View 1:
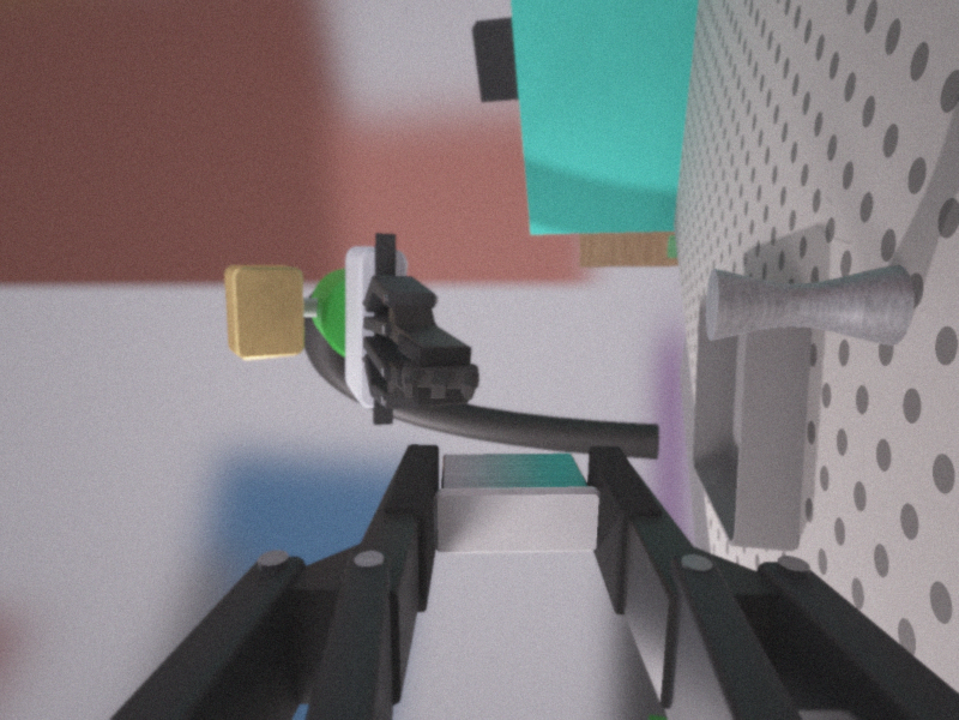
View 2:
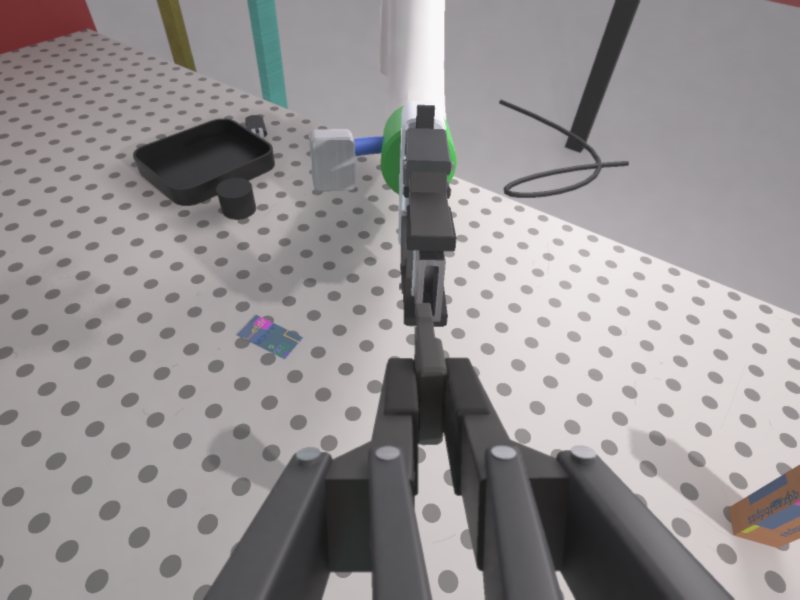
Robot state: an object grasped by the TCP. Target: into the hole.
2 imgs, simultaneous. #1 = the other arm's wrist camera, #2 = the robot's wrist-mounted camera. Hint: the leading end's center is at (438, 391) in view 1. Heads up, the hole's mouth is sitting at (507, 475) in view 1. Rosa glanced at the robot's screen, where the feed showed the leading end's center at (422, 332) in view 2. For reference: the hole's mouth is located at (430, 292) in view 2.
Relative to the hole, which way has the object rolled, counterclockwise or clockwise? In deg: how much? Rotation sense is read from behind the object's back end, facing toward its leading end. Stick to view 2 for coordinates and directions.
counterclockwise, 2°

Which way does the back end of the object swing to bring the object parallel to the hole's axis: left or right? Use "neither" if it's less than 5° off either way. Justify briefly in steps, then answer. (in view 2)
Leading end at (422, 332)
30 mm back along its center line: (428, 391)
If it were straight, that would be at (425, 390)
The difference has a component of 2.9 px right
At about 3.25 px/mm, that's 2.9 / 3.25 = 0.9 mm
Its back end leans asin(0.9 / 30) = 2° that way, so its leading end points left
Answer: neither

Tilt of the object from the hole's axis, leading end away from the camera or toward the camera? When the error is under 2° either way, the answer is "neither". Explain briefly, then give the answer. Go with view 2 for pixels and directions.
If it were straight, the object would be seen about 37° from end-on
It's seen about 37° from end-on
Its back end leans 37 - 37 = 0°
Answer: neither

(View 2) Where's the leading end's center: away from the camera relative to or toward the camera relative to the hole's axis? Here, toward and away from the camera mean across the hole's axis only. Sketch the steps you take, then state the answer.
View 2: leading end at (422, 332), hole at (430, 292)
View 1: leading end at (438, 391), hole at (507, 475)
Let g be the gap along the axis, d the offset away from view 2's camera, and s the offset to the right in view 2
s ≈ -4.8 mm
In view 2 it looks 14.2 mm out along the axis: 0.53 g + 0.85 d + 0.02 s = 14.2
In view 1 it looks 35.3 mm out along the axis: 0.4 g - 0.32 d - 0.86 s = 35.3
Solving: g = 61.0 mm, d = -21.2 mm
Answer: toward

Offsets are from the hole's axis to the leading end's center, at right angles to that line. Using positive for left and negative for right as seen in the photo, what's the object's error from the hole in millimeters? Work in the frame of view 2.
+4.8 mm
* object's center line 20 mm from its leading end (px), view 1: (440, 380)
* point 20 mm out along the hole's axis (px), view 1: (501, 449)
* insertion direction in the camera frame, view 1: [0.04, 0.21, -0.98]
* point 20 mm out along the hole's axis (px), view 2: (432, 315)
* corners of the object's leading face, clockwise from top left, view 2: (414, 303), (430, 303), (428, 359), (414, 359)
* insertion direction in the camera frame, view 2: [0.00, -0.54, 0.84]
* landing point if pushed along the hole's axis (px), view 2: (417, 254)
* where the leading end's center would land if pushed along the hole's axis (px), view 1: (432, 450)

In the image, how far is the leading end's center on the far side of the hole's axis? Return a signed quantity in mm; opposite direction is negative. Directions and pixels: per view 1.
-8.9
